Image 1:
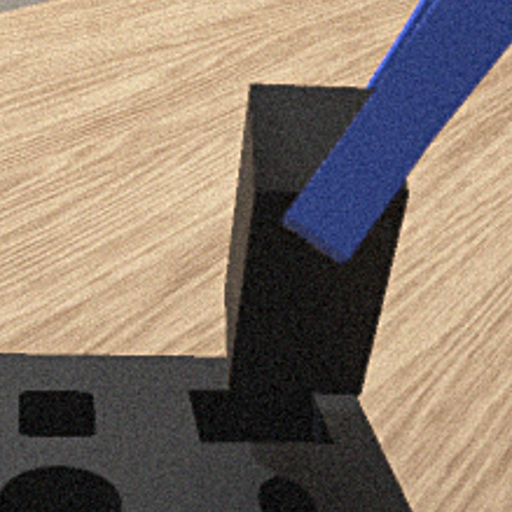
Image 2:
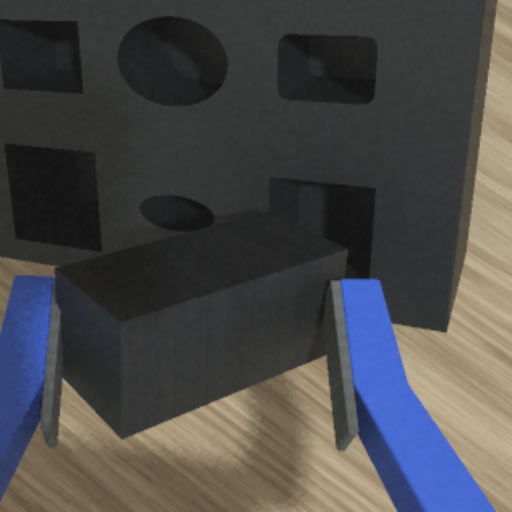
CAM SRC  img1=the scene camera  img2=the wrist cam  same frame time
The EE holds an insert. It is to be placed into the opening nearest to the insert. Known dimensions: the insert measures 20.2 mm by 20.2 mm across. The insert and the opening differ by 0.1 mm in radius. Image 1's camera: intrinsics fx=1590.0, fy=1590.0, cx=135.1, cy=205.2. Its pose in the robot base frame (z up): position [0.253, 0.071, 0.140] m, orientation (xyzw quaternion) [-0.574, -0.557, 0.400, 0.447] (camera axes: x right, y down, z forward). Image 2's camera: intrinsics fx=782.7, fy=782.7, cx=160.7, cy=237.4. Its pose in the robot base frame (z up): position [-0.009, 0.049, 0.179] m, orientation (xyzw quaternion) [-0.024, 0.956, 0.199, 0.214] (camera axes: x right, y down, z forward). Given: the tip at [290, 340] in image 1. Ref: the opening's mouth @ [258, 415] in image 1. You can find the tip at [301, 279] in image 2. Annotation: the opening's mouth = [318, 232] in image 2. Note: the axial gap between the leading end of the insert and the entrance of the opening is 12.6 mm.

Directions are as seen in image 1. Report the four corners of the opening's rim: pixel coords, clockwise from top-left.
[187, 389], [311, 390], [334, 443], [199, 442]
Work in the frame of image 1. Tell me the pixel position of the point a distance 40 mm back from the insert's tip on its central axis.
[322, 161]
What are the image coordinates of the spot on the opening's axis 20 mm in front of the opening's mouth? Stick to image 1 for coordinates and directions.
[266, 295]
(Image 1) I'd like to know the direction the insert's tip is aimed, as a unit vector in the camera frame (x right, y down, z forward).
[-0.04, 0.67, 0.74]
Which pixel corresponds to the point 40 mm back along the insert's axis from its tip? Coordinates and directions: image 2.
[112, 342]
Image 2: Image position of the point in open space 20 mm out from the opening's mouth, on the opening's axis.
[289, 274]
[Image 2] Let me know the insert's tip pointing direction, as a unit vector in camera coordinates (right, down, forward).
[0.83, -0.22, 0.51]
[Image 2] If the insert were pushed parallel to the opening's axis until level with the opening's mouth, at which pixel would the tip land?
[318, 252]
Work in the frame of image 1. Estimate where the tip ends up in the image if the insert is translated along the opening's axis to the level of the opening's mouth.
[285, 415]
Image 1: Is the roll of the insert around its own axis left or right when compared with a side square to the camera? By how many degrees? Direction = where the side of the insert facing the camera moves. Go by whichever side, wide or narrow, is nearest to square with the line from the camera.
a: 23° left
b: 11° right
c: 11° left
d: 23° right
b
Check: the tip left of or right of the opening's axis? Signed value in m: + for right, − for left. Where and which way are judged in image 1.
0.0043
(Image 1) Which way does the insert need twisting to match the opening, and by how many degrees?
Counterclockwise, 3°
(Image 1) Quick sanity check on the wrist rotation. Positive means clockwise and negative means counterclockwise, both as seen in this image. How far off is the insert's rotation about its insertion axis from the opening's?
3°
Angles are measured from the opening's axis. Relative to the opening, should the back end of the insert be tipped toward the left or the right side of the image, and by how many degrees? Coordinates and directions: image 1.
Toward the left side, 3 degrees
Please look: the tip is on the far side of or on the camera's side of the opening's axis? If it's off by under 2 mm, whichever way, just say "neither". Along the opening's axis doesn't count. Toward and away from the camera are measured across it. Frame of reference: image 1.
neither
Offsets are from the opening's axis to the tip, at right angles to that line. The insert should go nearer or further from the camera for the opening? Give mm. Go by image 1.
Nearer, 0.9 mm.
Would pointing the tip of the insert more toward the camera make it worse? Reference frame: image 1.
No
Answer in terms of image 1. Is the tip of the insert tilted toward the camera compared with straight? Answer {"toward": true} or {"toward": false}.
{"toward": false}
